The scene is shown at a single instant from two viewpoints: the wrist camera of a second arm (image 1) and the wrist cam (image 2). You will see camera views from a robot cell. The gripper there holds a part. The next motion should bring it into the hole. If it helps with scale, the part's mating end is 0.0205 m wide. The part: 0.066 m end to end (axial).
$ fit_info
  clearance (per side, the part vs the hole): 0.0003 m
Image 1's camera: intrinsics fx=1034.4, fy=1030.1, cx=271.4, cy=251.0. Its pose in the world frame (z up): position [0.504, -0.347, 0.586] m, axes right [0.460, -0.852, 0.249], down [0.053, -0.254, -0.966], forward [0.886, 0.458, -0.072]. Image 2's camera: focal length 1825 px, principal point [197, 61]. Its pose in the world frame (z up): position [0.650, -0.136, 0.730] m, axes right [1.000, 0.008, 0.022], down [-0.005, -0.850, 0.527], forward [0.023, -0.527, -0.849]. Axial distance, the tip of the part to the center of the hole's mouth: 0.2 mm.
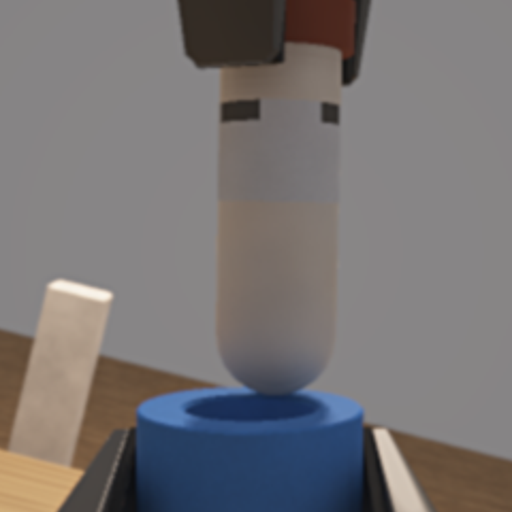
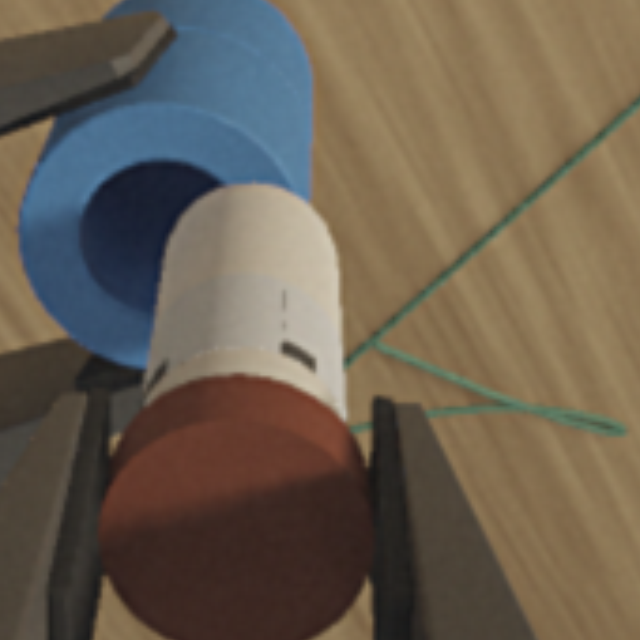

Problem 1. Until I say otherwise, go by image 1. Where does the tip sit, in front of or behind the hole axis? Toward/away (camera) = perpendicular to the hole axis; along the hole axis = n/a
behind
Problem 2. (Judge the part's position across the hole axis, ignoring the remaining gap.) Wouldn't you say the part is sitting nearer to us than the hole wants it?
No
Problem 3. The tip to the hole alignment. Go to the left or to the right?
left
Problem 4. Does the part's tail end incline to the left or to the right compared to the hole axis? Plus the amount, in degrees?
right, 1 degree
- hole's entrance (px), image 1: [250, 406]
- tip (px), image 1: [274, 393]
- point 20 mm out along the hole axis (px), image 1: [249, 282]
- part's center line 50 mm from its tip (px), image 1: [280, 100]
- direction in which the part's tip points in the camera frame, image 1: [-0.02, 1.00, 0.03]
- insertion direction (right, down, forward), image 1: [0.00, 1.00, 0.05]
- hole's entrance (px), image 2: [161, 241]
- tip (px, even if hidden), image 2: [252, 234]
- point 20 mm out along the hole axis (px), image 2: [146, 312]
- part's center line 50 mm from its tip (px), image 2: [241, 446]
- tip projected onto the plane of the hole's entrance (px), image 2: [252, 233]
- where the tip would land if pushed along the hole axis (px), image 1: [274, 394]
